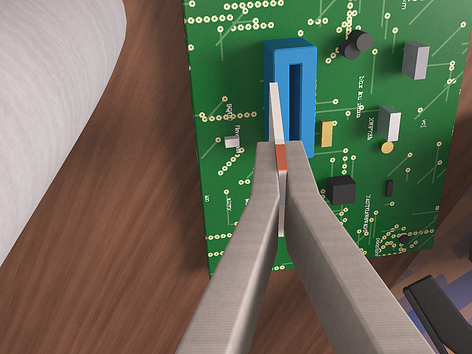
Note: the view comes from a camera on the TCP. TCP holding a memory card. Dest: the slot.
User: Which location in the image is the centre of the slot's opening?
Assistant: (295, 107)

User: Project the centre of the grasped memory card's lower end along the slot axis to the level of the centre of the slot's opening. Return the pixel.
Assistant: (267, 110)

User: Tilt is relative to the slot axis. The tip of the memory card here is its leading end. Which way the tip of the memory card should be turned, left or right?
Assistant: It should be turned to the left.

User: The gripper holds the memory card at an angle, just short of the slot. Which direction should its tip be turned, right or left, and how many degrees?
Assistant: Left, 8.0 degrees

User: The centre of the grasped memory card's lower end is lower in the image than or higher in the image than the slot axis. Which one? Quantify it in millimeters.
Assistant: 0.3 mm lower

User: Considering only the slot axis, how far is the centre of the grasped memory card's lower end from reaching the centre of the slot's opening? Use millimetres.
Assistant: 6.9 mm

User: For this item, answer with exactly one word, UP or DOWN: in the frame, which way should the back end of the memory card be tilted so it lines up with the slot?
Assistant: UP

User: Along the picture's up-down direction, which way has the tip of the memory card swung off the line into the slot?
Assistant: Upward

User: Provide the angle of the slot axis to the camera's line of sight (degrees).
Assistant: 24.5

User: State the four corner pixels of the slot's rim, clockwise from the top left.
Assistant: (289, 65), (300, 64), (299, 146), (289, 147)

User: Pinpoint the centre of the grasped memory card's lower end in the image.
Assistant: (272, 118)
